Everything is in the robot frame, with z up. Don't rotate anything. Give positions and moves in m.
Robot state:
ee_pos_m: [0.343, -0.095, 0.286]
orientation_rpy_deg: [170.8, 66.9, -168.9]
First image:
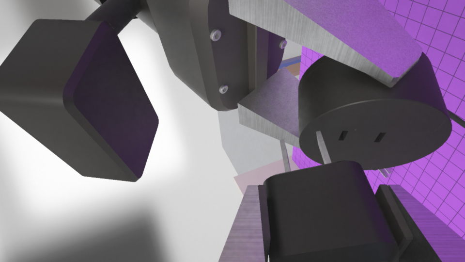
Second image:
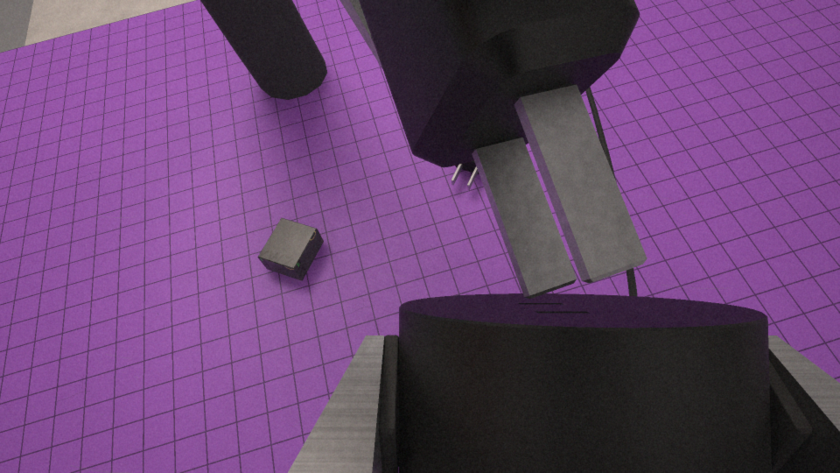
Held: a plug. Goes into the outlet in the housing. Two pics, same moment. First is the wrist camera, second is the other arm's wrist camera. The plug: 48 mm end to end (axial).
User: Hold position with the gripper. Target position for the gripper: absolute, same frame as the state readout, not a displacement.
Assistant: [0.343, -0.095, 0.286]
